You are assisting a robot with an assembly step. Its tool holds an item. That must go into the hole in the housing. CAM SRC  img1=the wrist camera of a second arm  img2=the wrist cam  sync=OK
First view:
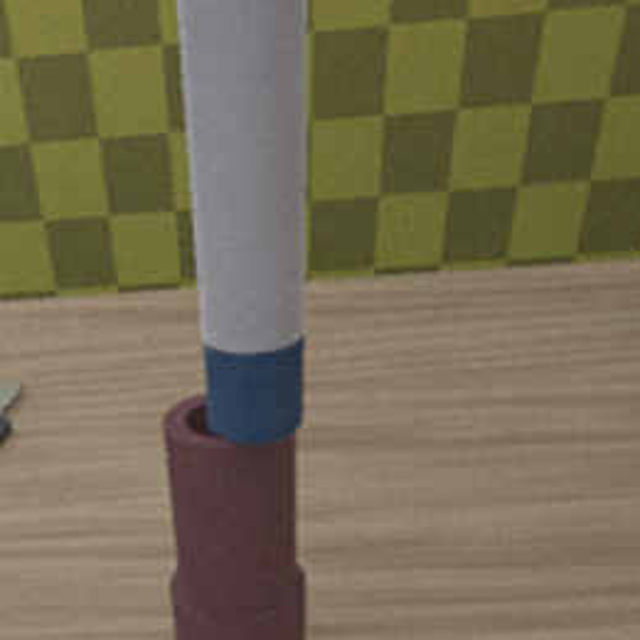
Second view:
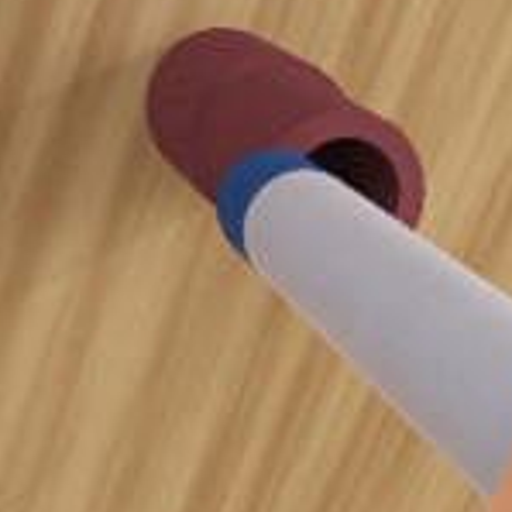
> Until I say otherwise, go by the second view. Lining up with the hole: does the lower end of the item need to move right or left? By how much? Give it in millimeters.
11.0 mm right
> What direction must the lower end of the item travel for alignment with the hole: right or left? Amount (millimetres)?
11.0 mm right
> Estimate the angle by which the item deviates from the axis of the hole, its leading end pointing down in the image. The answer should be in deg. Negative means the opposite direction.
0.5
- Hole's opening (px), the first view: [229, 417]
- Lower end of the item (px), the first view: [256, 425]
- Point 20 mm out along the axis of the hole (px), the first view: [223, 294]
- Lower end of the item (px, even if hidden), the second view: [272, 205]
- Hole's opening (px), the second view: [346, 195]
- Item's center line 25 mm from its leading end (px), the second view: [330, 254]
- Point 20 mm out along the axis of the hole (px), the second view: [398, 231]
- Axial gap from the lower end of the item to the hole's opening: 3.0 mm
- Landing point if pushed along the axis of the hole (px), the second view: [265, 200]
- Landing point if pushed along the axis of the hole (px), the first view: [256, 443]
